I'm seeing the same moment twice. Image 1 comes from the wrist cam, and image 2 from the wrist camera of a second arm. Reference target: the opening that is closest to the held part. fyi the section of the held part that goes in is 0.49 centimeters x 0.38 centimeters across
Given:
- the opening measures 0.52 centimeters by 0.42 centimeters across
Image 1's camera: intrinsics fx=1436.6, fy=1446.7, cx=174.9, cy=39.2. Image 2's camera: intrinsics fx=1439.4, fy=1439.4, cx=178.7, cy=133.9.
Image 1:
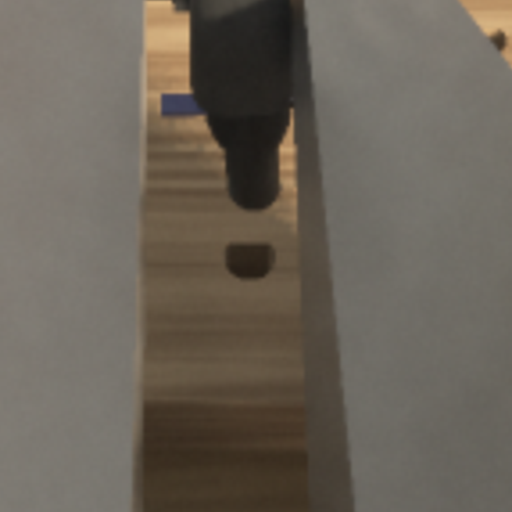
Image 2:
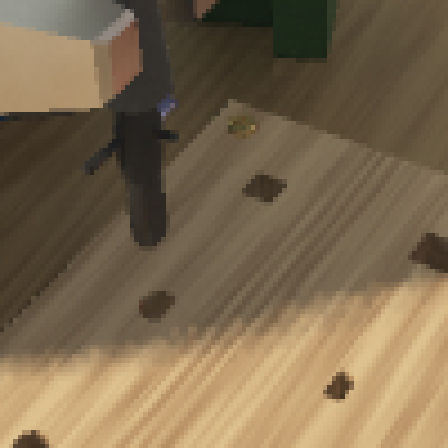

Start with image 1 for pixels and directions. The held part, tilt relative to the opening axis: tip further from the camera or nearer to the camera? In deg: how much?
further, 5°
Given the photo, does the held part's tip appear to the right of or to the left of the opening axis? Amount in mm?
0.0 mm
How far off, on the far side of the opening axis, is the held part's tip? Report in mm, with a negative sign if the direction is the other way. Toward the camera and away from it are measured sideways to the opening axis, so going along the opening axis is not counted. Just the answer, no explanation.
0.1
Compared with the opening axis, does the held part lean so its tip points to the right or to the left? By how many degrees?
right, 4°
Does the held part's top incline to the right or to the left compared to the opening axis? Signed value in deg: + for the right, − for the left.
-4
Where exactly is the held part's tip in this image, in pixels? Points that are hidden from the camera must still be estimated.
(254, 194)
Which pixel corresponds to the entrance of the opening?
(249, 256)
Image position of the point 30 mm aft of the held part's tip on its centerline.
(240, 13)
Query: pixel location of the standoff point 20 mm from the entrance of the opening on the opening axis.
(258, 146)
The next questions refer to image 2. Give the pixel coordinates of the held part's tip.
(151, 240)
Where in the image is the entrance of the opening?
(158, 306)
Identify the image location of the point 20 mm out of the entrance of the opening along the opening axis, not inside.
(145, 191)
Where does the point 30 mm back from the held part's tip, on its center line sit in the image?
(126, 31)
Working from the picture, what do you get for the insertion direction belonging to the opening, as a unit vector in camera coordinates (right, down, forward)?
[0.07, 0.78, 0.63]
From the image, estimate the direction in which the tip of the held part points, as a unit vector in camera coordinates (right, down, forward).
[0.09, 0.84, 0.54]
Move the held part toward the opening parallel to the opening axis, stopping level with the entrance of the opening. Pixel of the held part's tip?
(159, 306)
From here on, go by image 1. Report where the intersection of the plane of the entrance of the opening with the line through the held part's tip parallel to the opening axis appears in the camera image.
(249, 255)
